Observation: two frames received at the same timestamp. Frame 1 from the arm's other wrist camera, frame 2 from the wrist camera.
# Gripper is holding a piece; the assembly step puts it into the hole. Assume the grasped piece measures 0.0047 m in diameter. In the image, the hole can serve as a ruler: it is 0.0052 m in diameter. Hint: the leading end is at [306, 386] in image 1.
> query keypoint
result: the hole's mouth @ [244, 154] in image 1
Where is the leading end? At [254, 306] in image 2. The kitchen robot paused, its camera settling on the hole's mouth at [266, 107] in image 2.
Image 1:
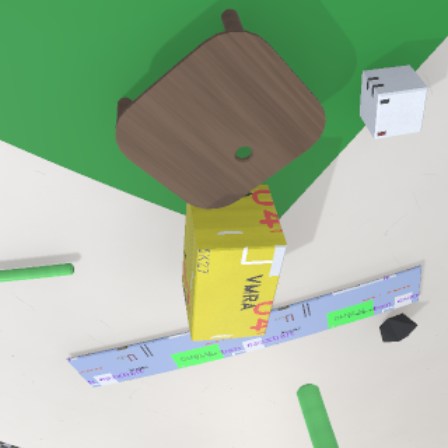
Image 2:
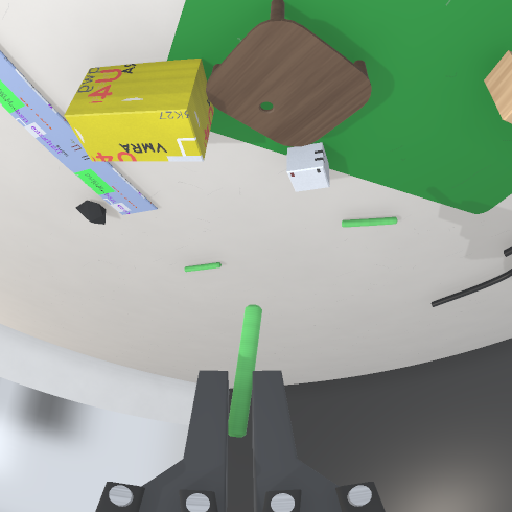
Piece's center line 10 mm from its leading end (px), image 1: [320, 430]
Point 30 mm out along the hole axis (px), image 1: [264, 223]
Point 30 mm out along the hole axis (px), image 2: [262, 168]
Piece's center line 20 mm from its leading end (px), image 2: [244, 377]
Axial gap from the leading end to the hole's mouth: 79.2 mm
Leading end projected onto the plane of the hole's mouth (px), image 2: [270, 103]
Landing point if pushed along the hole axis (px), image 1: [237, 150]
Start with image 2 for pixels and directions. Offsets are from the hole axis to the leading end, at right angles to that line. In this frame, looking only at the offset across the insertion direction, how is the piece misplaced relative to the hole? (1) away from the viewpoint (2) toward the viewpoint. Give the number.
2
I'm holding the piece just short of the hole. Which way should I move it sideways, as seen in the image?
Left.
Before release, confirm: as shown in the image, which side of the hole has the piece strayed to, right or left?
Right
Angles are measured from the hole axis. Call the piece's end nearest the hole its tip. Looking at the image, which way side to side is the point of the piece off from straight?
Right
